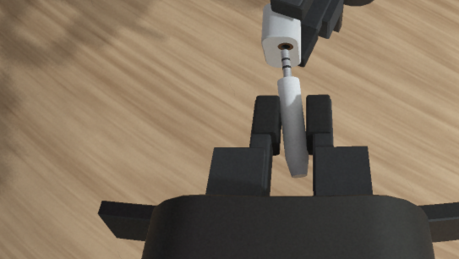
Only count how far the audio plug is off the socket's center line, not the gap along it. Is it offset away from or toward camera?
Toward
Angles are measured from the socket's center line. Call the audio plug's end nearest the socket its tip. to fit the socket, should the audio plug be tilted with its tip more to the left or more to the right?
right
